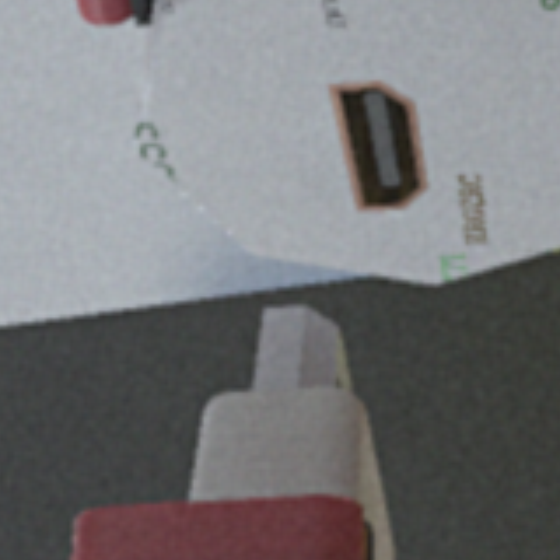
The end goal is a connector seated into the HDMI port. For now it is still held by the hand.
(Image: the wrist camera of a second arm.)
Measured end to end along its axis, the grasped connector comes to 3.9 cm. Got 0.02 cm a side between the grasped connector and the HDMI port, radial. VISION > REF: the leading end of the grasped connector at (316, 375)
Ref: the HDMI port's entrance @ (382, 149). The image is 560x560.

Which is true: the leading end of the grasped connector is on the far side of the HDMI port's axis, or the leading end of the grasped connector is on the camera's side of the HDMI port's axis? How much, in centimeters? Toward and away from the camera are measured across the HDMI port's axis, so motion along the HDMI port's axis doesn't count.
Camera's side, 0.11 cm

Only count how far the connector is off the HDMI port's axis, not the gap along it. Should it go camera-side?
No.
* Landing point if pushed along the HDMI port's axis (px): (325, 138)
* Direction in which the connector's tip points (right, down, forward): [-0.02, -0.72, 0.70]
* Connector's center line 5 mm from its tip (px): (311, 433)

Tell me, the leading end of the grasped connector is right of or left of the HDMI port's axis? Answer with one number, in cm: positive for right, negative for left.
-0.44
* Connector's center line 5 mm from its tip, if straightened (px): (314, 441)

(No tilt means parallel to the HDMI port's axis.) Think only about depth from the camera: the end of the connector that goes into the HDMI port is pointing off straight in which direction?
Away from the camera
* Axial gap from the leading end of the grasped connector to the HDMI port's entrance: 2.06 cm
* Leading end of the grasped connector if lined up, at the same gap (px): (380, 384)
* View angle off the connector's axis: 49 degrees
